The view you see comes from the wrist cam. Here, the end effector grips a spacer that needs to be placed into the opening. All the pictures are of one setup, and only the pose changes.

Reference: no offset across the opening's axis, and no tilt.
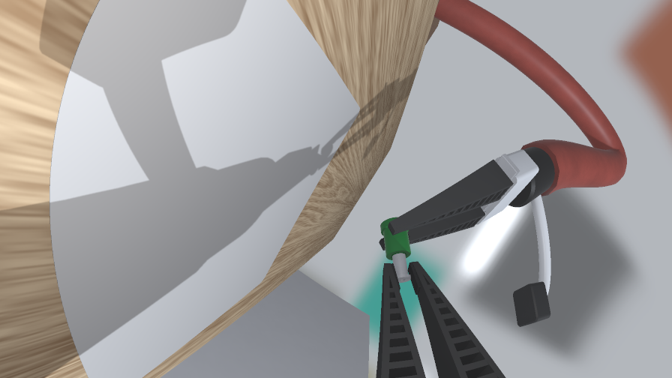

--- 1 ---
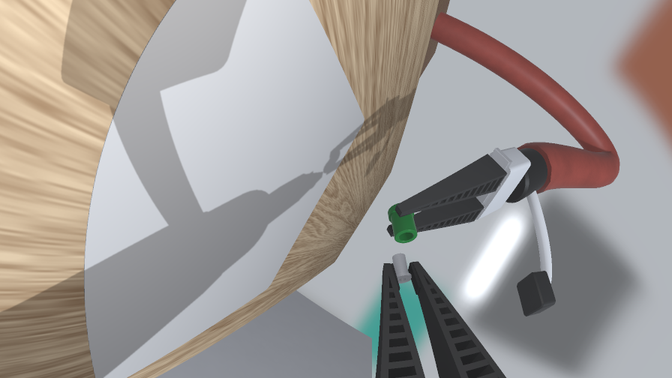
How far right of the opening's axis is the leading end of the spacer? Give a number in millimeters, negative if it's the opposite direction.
-7.6
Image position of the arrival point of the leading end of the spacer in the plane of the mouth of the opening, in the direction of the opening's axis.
(395, 236)

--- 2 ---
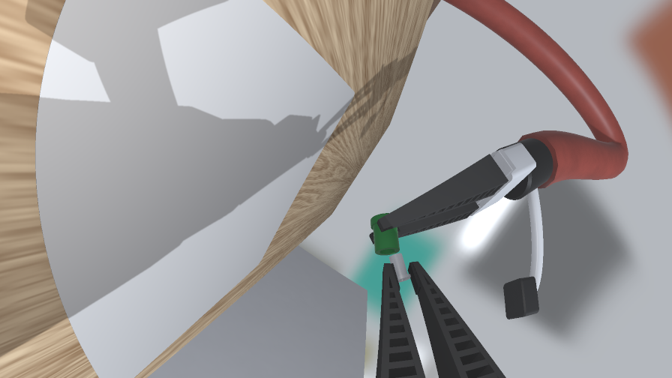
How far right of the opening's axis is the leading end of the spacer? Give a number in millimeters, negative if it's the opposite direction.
5.0
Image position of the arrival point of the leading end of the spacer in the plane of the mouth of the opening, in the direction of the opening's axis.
(394, 250)

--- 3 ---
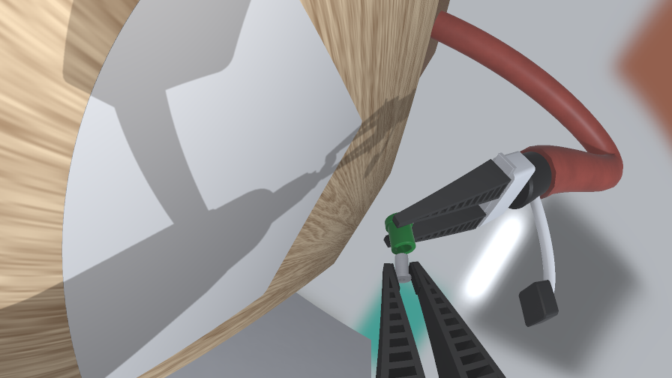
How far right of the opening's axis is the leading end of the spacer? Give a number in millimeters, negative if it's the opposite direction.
-2.4
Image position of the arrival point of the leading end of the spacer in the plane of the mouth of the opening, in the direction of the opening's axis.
(400, 250)

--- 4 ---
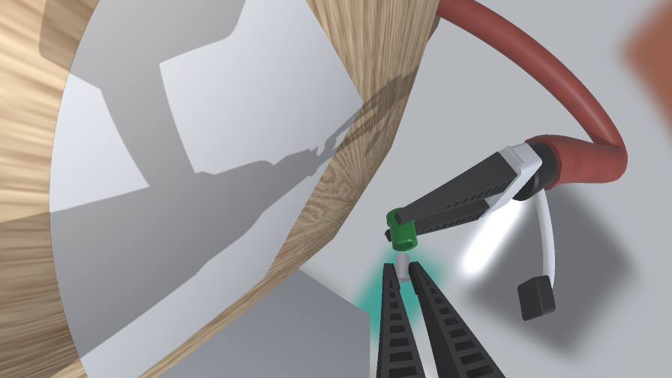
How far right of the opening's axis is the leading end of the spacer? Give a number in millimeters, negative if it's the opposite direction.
-2.9
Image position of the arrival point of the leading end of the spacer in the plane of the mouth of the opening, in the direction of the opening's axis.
(401, 249)

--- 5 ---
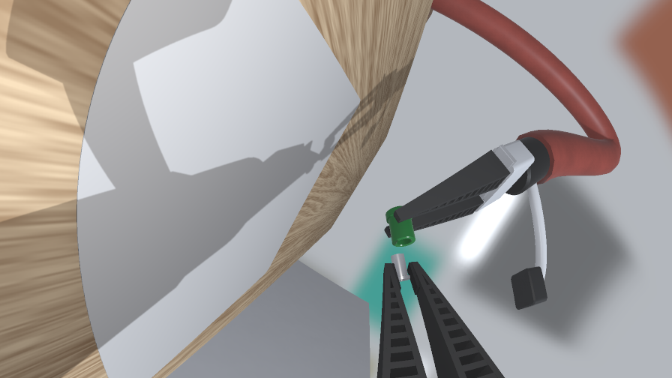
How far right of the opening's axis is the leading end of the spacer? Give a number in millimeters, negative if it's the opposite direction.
-5.9
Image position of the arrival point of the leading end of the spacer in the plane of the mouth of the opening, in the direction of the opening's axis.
(394, 239)

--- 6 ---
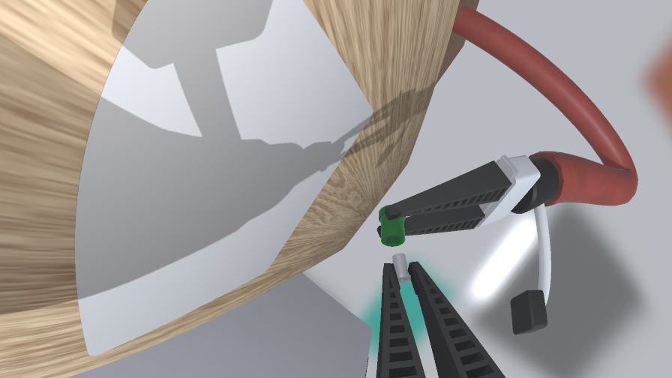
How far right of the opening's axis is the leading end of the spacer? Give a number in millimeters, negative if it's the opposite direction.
3.4
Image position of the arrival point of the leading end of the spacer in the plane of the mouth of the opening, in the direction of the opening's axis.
(398, 240)

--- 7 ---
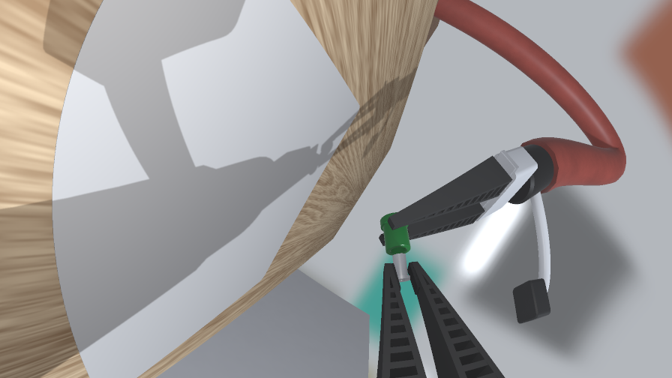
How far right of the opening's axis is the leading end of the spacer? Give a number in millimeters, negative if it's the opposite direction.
-0.1
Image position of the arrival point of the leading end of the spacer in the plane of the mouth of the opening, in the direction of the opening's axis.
(398, 250)
